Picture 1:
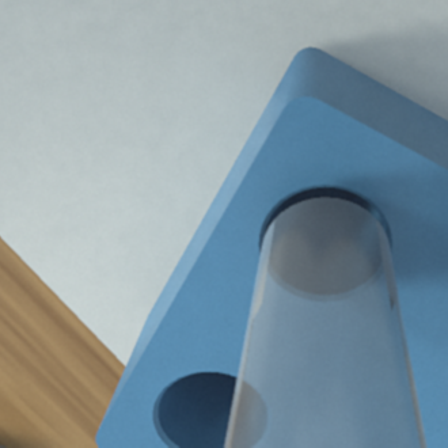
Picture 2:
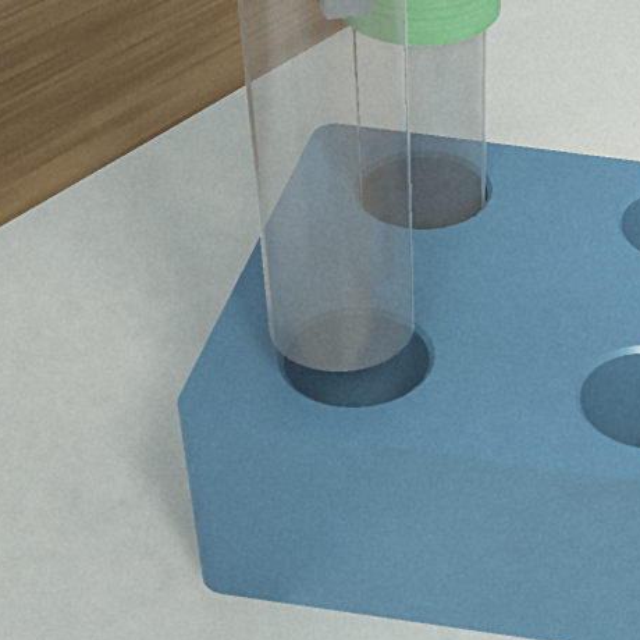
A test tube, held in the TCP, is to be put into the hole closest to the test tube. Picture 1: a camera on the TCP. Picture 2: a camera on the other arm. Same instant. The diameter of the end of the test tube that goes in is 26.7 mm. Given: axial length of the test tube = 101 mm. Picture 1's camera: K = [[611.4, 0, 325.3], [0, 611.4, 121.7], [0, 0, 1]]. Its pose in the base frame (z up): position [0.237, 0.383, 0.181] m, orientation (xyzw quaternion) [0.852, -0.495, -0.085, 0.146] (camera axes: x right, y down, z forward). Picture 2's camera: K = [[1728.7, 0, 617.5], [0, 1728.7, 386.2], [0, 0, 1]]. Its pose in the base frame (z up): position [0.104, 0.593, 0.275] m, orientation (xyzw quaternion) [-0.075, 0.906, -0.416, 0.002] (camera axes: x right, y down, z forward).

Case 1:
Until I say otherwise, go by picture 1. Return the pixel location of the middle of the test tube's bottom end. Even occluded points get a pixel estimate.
[325, 252]
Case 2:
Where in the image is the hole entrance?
[325, 245]
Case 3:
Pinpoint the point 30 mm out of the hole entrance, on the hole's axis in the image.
[325, 334]
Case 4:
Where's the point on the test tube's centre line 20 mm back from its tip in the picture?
[325, 312]
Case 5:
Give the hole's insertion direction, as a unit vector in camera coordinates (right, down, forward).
[0.00, -0.33, 0.94]
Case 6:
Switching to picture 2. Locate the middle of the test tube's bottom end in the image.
[342, 329]
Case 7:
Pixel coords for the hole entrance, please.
[356, 355]
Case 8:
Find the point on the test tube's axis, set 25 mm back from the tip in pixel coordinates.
[335, 219]
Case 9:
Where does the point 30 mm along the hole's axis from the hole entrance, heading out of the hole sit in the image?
[349, 227]
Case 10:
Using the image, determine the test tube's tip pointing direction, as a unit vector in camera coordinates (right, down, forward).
[-0.06, 0.75, 0.65]
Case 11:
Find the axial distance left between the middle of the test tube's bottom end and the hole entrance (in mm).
7.0
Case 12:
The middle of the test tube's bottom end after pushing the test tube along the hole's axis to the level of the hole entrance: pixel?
[344, 357]
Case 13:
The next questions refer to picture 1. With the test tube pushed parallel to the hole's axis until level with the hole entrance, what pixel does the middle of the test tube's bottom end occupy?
[325, 235]
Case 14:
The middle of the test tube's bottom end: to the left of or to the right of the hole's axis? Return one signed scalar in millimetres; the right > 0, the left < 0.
0.1
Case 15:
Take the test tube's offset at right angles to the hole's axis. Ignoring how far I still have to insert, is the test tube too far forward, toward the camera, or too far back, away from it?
It's too far forward.
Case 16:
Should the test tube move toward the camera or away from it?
away
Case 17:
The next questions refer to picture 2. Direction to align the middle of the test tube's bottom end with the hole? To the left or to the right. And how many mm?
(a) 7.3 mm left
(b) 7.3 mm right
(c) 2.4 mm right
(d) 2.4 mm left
c
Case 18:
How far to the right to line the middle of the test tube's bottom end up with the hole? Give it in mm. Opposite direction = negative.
2.4
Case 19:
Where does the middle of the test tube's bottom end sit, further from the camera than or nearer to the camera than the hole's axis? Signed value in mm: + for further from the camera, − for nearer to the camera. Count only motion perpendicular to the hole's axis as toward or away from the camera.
-0.5
